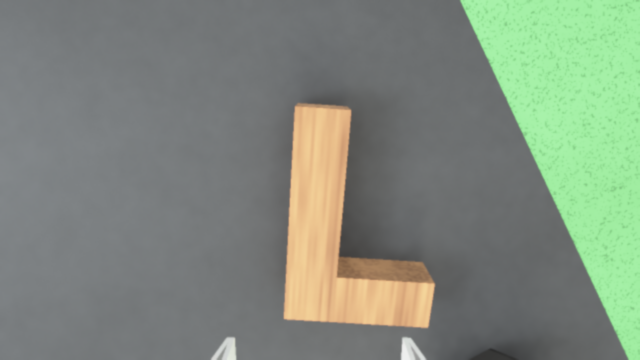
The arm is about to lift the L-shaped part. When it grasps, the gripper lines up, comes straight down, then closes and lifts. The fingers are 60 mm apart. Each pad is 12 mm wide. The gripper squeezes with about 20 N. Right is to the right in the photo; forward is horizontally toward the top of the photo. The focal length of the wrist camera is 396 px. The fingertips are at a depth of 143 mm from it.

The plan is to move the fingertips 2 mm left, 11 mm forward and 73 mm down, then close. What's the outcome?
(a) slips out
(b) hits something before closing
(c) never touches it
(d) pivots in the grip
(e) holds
e

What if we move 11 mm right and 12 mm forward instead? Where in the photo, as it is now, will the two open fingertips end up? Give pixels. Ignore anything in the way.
[265, 323] and [434, 323]

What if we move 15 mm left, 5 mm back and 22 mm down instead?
[211, 327] and [354, 327]

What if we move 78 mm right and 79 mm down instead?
[405, 257] and [513, 257]

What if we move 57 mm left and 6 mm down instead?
[86, 341] and [246, 341]

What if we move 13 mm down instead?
[242, 330] and [395, 330]

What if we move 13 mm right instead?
[270, 352] and [436, 352]
